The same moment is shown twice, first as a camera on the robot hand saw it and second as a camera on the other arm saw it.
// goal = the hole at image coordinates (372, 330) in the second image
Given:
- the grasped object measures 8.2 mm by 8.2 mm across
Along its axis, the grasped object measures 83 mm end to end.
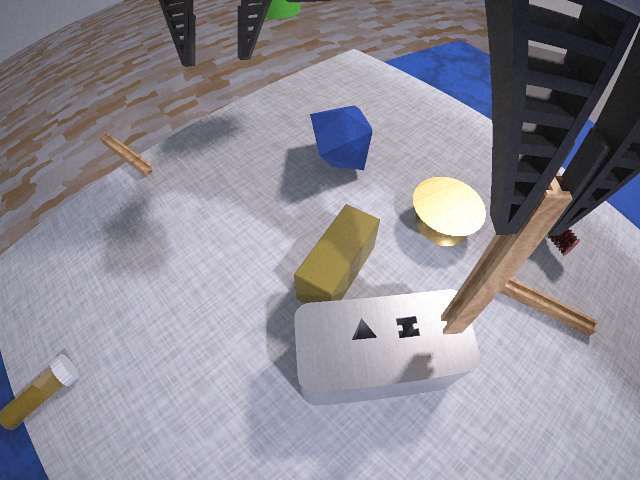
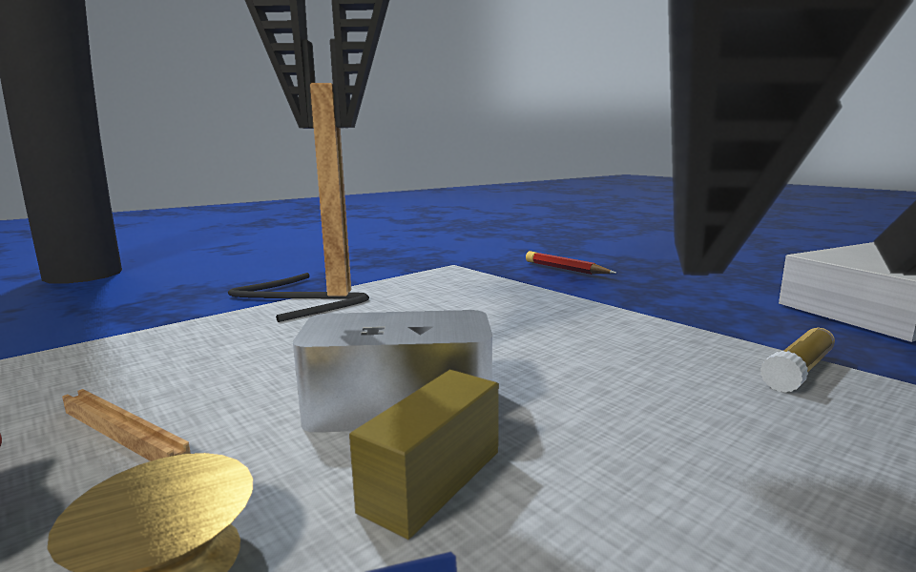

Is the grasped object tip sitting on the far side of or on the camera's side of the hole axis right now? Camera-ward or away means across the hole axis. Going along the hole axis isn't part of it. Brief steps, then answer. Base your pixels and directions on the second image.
The second image: tip at (339, 293), hole at (372, 330)
The first image: tip at (450, 325), hole at (407, 326)
Let g be the gap along the axis, d the offset away from the second image's camera, and s the offset to the right in the second image
s ≈ -12.5 mm
In the second image it looks 16.6 mm out along the axis: 0.94 g + 0.34 d + 0.01 s = 16.6
In the first image it looks 9.2 mm out along the axis: 0.42 g - 0.6 d - 0.68 s = 9.2
Solving: g = 14.5 mm, d = 9.0 mm
Final answer: Far side

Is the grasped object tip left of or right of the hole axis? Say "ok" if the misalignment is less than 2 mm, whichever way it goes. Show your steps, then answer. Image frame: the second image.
Tip at (339, 293), hole at (372, 330)
Gap along the axis ≈ 14.5 mm
Pushed straight in, it lands at (342, 326)
Its miss has a component of 30.2 px left
Scale that way ≈ 2.41 px/mm
Offset = 30.2 / 2.41 = 12.5 mm
Final answer: Left
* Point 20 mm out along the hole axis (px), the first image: (418, 308)
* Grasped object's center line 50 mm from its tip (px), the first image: (501, 260)
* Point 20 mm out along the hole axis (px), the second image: (370, 284)
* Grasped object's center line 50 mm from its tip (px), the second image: (330, 173)
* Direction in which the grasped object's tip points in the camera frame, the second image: [0.01, 0.96, 0.27]
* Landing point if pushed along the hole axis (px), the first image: (440, 337)
